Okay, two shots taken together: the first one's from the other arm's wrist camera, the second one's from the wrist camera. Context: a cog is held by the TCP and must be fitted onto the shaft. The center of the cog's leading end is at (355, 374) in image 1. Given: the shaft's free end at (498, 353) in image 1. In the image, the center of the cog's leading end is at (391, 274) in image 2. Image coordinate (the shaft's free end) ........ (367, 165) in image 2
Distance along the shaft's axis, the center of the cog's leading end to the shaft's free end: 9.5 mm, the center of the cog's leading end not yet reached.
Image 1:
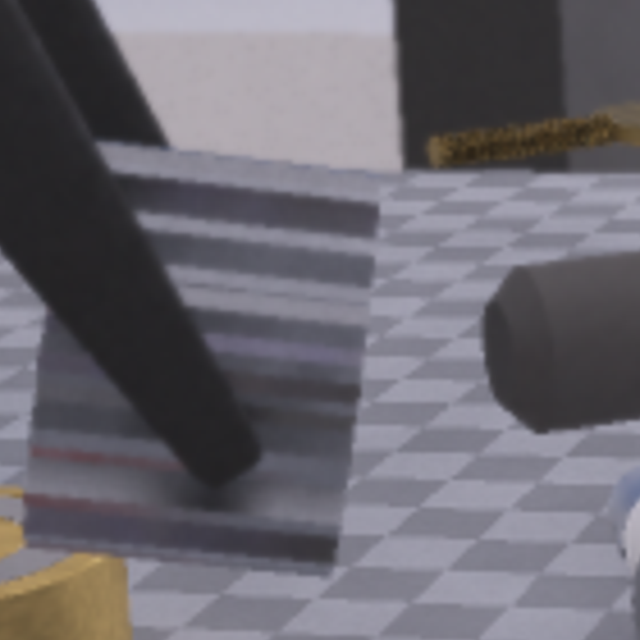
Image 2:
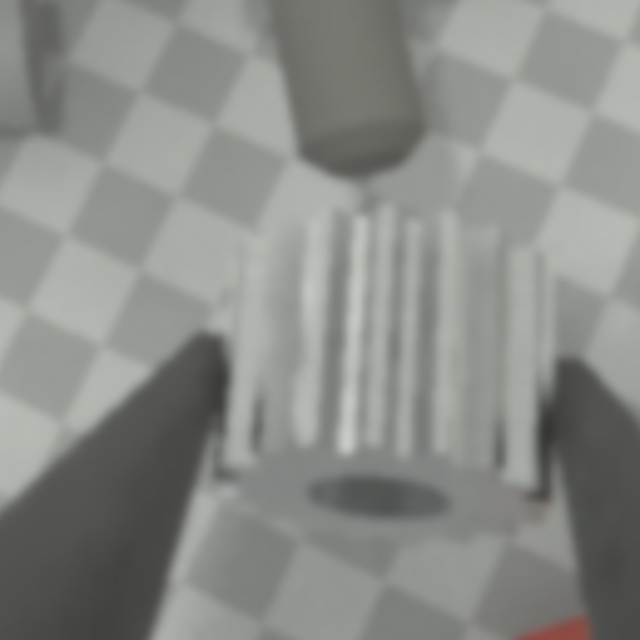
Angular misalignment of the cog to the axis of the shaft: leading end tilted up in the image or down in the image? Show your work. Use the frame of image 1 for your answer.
Leading end at (355, 374)
10 mm back along its center line: (197, 357)
If it were straight, that would be at (200, 396)
The difference has a component of 38.9 px up in the image
At about 15.84 px/mm, that's 38.9 / 15.84 = 2.5 mm
Its back end leans asin(2.5 / 10) = 14° that way, so its leading end points down in the image
Answer: down
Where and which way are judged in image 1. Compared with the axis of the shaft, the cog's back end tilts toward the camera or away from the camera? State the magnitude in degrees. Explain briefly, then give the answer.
If it were straight, the cog would be seen about 76° from end-on
It's seen about 88° from end-on
Its back end leans 88 - 76 = 12° away from the camera, so its leading end points toward the camera
Answer: away, 12°
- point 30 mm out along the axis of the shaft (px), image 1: (31, 417)
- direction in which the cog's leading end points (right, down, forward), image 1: [0.97, 0.12, 0.19]
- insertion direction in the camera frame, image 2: [-0.16, -0.93, 0.33]
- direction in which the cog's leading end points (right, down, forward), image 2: [0.12, -0.87, 0.48]
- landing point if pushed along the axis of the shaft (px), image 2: (367, 165)
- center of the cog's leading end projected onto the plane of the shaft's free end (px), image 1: (498, 355)
